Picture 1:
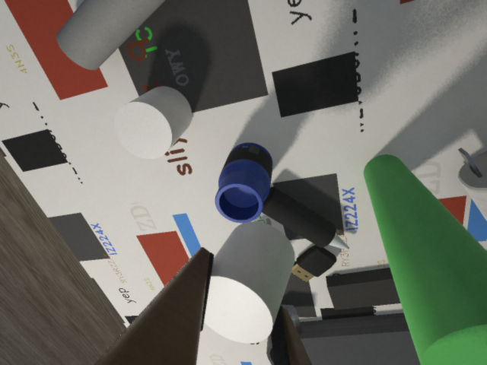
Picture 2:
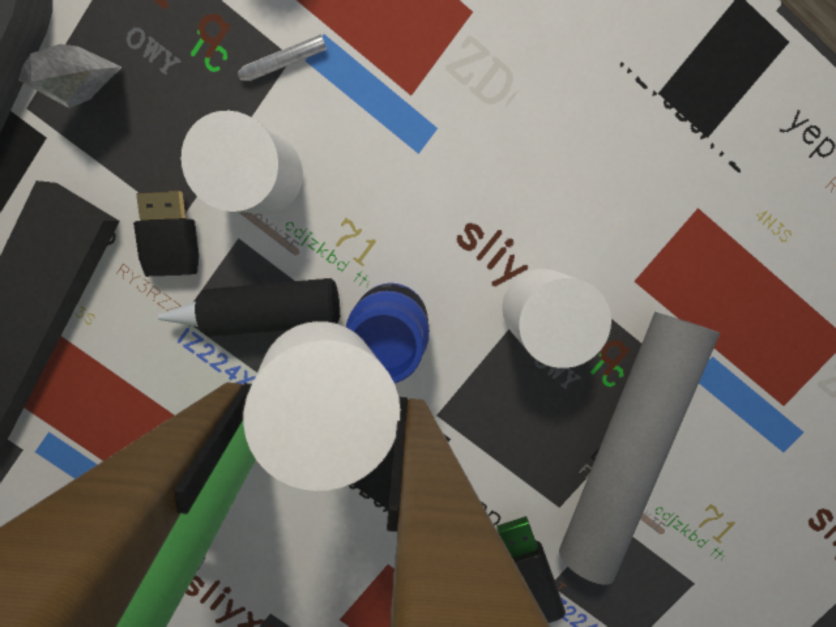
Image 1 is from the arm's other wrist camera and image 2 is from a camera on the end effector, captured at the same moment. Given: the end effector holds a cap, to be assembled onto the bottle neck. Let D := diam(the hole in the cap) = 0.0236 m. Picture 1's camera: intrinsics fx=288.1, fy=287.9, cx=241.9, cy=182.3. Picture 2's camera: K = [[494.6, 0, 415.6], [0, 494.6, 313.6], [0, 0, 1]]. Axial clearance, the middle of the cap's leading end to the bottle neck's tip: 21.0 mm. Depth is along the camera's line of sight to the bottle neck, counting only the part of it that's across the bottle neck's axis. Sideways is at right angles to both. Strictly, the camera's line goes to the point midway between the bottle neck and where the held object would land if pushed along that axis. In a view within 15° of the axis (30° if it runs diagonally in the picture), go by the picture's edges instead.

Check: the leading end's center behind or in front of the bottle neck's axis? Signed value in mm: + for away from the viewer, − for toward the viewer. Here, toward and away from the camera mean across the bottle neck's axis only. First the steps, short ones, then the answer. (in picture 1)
Picture 1: leading end at (261, 250), bottle neck at (238, 204)
Picture 2: leading end at (319, 378), bottle neck at (383, 347)
Let g be the gap along the axis, d the offset away from picture 1's camera, and s the offset to the right in picture 1
s ≈ 12.9 mm
In picture 1 it looks 15.1 mm out along the axis: 0.59 g + 0.81 d - 0.07 s = 15.1
In picture 2 it looks 11.0 mm out along the axis: 0.26 g - 0.69 d + 0.68 s = 11.0
Solving: g = 20.8 mm, d = 4.6 mm
Answer: 4.6
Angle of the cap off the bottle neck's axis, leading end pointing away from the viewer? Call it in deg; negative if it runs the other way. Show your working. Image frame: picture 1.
If it were straight, the cap would be seen about 44° from end-on
It's seen about 43° from end-on
Its tail end leans 44 - 43 = 1° toward the viewer, so its leading end points away from the viewer
Answer: 1
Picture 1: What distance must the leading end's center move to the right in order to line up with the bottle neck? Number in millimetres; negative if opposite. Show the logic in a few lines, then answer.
Leading end at (261, 250), bottle neck at (238, 204)
Gap along the axis ≈ 21.0 mm
Pushed straight on, it lands at (265, 217)
Its miss has a component of 28.8 px to the right
Scale that way ≈ 2.22 px/mm
Offset = 28.8 / 2.22 = 13.0 mm
Answer: -13.0
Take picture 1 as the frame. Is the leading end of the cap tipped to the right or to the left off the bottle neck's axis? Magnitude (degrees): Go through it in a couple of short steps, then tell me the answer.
Leading end at (261, 250)
30 mm back along its center line: (230, 310)
If it were straight, that would be at (252, 320)
The difference has a component of 23.2 px to the left
At about 3.3 px/mm, that's 23.2 / 3.3 = 7.0 mm
Its tail end leans asin(7.0 / 30) = 13° that way, so its leading end points to the right
Answer: Right, 13°
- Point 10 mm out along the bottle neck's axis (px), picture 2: (380, 356)
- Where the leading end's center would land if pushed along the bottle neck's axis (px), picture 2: (334, 355)
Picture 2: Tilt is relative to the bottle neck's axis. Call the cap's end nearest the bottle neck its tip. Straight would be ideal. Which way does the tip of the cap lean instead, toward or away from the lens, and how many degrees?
Away from the lens, 10°
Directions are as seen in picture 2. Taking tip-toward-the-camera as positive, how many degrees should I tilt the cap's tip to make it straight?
10 degrees
